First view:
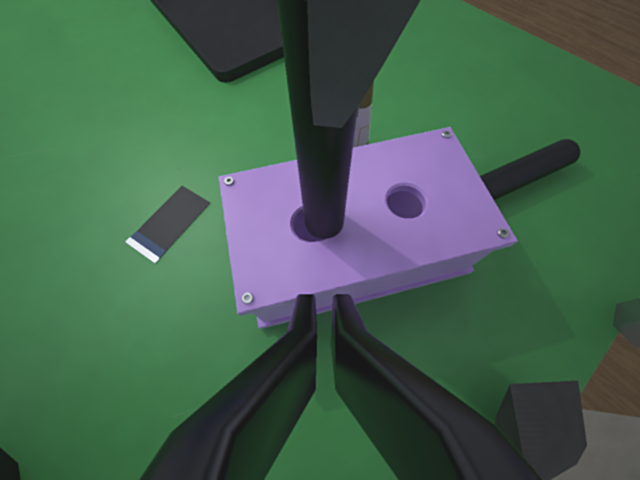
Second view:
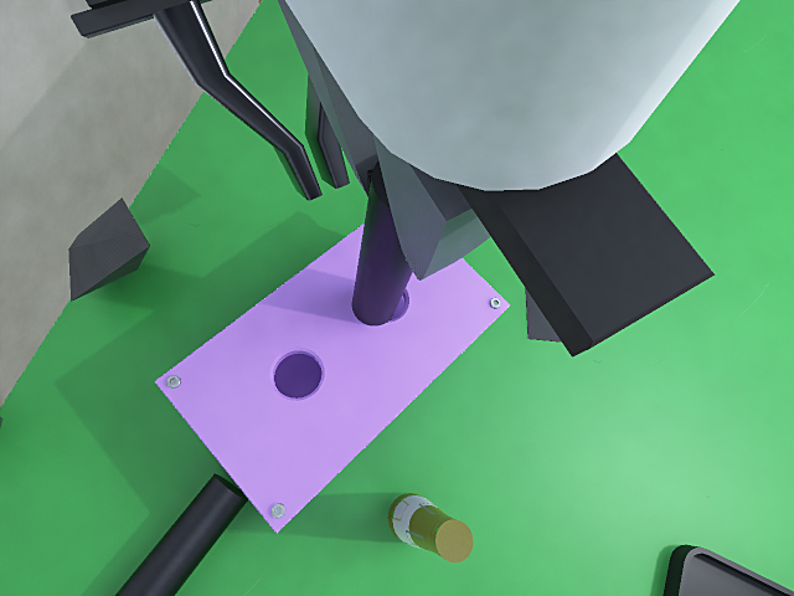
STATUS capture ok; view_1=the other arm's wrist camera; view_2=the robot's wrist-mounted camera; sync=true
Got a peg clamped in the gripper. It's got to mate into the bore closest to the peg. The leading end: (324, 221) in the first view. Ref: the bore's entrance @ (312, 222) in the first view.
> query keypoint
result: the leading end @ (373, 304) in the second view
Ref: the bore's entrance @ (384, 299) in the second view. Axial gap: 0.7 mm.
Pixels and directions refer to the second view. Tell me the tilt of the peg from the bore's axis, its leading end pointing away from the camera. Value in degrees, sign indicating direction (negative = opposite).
1

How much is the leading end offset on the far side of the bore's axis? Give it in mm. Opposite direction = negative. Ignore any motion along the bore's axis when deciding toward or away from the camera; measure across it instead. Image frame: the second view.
-4.3

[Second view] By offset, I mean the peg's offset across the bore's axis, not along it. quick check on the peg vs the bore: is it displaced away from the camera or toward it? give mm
toward the camera, 4.3 mm

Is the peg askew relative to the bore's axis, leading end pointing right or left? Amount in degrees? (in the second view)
Left, 1°
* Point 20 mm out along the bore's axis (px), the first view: (310, 201)
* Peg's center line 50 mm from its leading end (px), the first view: (324, 149)
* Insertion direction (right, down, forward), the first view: [0.01, 0.41, 0.91]
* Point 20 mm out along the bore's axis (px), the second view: (389, 281)
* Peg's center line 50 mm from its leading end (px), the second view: (387, 259)
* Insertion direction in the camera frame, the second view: [-0.12, 0.36, 0.93]
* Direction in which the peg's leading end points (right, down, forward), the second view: [-0.14, 0.33, 0.93]
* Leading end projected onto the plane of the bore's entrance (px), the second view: (373, 305)
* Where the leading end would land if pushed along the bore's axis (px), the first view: (324, 221)

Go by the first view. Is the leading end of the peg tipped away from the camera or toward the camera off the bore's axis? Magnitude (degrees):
Toward, 2°

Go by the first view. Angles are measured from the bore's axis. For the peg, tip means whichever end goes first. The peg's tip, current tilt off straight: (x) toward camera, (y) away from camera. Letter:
x
